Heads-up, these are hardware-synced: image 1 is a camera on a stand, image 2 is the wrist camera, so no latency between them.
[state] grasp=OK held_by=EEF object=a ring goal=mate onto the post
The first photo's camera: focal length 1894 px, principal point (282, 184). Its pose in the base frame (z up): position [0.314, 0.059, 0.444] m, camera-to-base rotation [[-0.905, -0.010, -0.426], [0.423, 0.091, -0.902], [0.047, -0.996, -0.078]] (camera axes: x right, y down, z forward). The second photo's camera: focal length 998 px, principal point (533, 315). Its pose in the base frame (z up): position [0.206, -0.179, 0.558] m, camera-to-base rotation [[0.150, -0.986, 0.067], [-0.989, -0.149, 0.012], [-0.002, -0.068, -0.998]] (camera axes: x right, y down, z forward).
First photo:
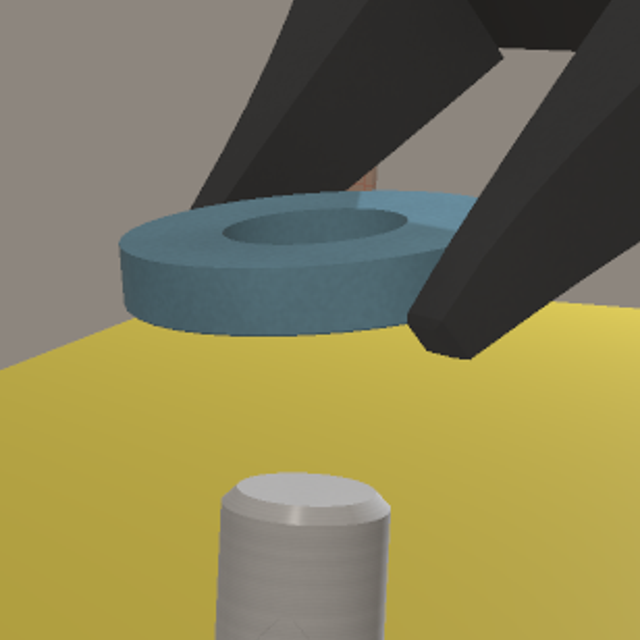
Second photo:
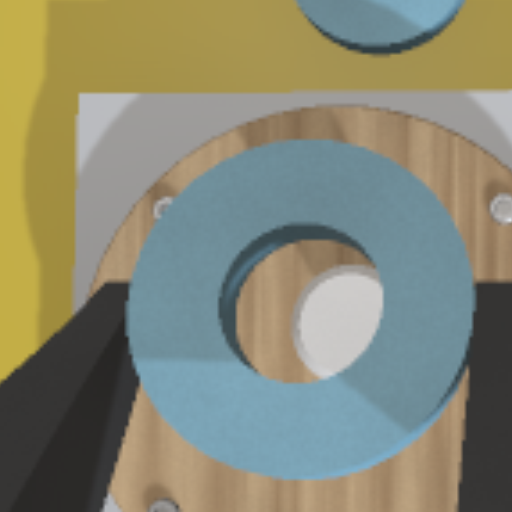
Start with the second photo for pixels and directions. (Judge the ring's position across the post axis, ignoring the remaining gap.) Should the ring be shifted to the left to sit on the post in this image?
No
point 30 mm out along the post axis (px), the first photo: (318, 247)
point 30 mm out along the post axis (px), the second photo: (310, 311)
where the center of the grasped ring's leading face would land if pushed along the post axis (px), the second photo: (346, 324)
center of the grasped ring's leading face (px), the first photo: (319, 288)
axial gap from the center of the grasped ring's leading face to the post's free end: 25.0 mm
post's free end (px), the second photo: (350, 324)
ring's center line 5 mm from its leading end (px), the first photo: (316, 248)
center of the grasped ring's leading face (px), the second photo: (313, 314)

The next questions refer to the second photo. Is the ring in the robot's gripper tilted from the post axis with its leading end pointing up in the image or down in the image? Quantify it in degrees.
down, 8°
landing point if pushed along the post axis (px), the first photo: (309, 490)
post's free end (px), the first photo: (306, 489)

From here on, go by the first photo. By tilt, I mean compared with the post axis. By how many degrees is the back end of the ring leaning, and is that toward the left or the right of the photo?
7°, toward the left.
